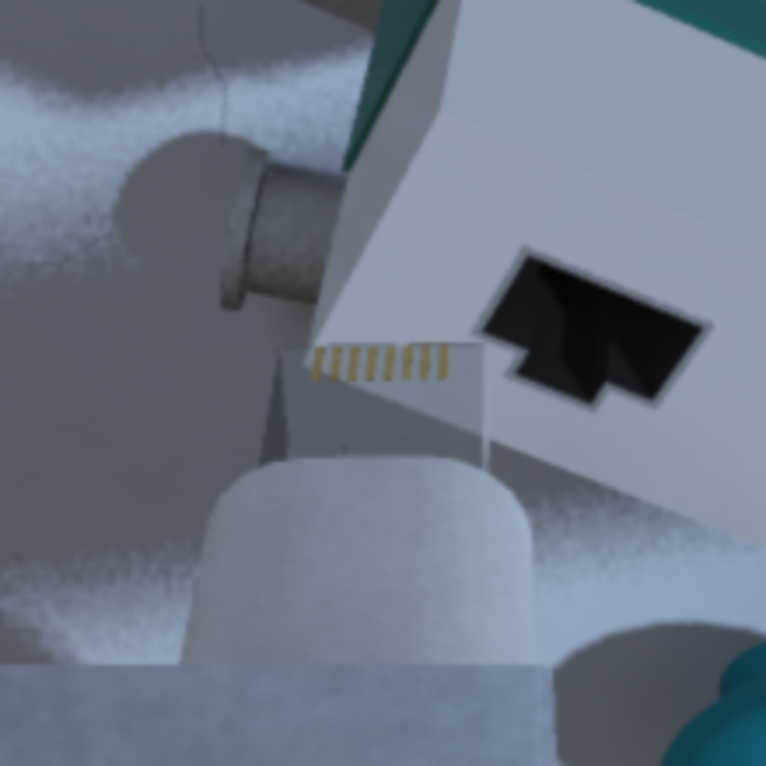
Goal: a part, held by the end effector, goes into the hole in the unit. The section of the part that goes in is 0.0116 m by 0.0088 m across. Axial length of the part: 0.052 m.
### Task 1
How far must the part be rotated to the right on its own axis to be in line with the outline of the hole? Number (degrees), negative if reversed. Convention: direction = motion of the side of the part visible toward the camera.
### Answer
26.5
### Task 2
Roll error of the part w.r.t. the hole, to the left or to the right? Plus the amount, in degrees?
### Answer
left, 26.5°
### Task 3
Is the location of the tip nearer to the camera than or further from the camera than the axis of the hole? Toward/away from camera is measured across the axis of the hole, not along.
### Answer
nearer
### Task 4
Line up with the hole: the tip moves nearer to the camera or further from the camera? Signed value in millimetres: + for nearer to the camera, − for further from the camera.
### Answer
-3.8
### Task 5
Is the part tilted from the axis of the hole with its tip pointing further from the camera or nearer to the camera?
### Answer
further
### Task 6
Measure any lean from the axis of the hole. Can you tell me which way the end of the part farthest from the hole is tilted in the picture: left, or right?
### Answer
Right
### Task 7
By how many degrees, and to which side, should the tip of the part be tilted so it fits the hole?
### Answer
3.7° to the right
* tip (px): (385, 391)
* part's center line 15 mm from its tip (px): (370, 549)
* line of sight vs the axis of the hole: 40.4°
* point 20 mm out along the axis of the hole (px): (571, 562)
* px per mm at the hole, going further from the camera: 12.2
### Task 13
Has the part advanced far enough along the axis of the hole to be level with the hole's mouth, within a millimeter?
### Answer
no
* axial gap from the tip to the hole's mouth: 12.4 mm
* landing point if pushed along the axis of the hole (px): (412, 256)
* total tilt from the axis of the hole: 10.5°
